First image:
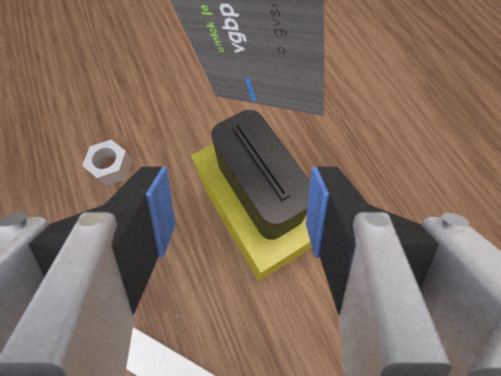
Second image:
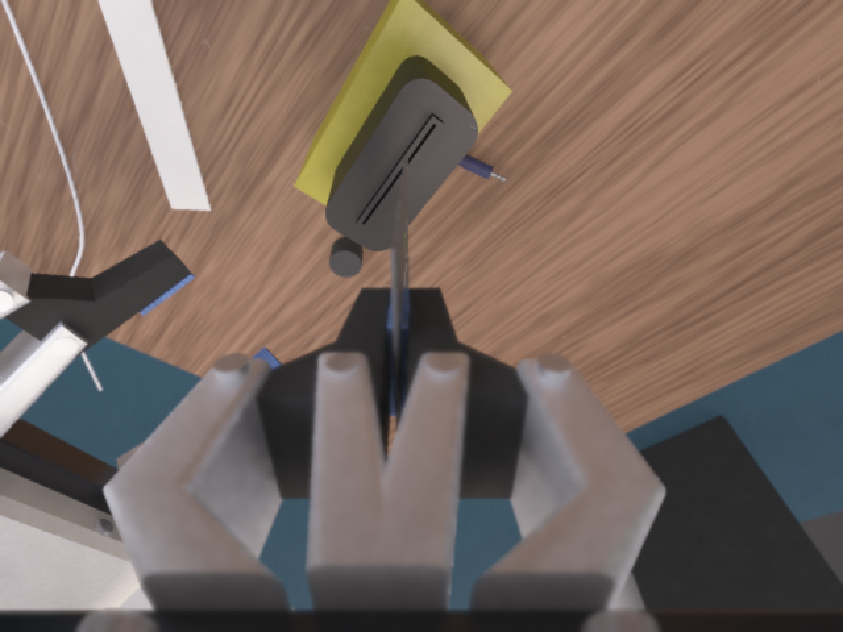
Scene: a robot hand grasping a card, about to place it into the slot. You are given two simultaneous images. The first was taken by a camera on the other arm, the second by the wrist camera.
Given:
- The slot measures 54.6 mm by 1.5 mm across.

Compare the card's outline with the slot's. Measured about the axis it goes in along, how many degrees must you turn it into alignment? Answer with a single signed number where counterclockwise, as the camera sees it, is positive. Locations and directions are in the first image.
-36 degrees
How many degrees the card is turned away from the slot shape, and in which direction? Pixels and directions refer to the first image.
36° counterclockwise
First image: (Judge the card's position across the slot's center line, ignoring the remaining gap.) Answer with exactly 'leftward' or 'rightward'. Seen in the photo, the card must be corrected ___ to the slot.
leftward
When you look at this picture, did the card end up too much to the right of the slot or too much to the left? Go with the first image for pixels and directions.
right
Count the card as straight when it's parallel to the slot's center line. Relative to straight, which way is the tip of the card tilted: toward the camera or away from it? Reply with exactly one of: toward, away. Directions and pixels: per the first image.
toward
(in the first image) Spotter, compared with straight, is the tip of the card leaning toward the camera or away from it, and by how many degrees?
Toward the camera, 2°
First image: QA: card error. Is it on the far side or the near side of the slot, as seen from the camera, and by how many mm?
Far side, 3.0 mm
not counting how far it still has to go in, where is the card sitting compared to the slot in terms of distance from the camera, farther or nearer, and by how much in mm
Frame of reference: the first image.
farther, 3.0 mm
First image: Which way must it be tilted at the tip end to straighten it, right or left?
left
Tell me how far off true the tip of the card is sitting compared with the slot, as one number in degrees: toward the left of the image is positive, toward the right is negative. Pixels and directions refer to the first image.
-13°
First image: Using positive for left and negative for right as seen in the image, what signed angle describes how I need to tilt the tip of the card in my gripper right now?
13°
